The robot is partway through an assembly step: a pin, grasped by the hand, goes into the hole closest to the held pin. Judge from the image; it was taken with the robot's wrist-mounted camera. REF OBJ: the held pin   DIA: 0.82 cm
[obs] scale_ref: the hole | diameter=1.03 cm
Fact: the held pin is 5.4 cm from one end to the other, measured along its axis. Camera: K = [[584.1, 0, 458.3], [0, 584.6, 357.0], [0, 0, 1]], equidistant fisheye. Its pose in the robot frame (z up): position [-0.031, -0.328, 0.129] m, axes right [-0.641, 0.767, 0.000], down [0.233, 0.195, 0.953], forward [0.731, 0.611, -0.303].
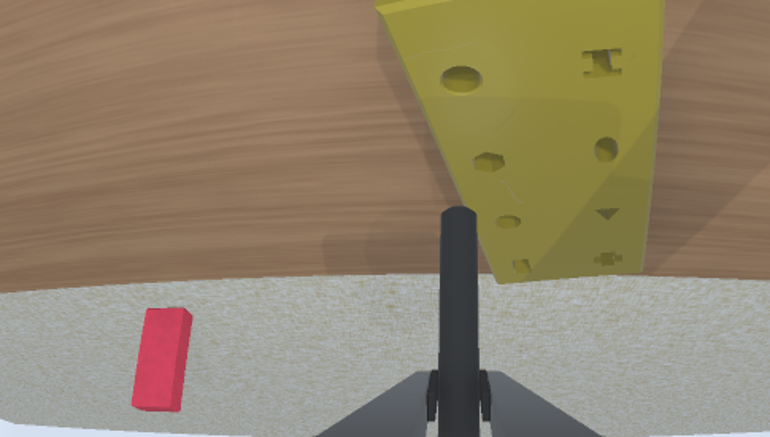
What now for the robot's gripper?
It's lined up and straight, so push it straight in.
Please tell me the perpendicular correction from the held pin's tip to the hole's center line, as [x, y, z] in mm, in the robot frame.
[-0.6, 0.3, 0.0]
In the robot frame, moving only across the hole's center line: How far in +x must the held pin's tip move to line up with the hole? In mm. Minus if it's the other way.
-0.6
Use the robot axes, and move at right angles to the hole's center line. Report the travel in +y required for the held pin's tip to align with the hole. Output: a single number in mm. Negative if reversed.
0.3
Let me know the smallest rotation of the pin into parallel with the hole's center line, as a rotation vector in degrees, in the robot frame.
[0, 0, 0]
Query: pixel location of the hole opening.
(461, 80)
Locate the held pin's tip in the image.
(458, 212)
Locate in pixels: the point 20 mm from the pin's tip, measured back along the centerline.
(458, 293)
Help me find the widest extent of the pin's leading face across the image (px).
26
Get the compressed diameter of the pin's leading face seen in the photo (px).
13
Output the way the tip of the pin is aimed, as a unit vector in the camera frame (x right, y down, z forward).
[0.00, -0.95, 0.30]
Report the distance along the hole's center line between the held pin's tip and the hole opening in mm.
41.2 mm
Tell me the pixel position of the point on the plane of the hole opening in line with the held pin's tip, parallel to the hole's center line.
(458, 81)
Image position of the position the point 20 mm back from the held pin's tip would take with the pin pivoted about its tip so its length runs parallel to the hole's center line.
(458, 293)
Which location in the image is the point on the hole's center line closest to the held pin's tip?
(461, 211)
